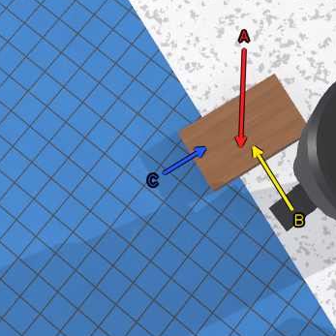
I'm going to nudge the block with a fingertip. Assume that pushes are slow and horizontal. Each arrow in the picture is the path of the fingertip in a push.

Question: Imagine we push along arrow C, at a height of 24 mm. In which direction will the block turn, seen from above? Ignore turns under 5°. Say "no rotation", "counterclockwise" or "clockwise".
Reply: no rotation
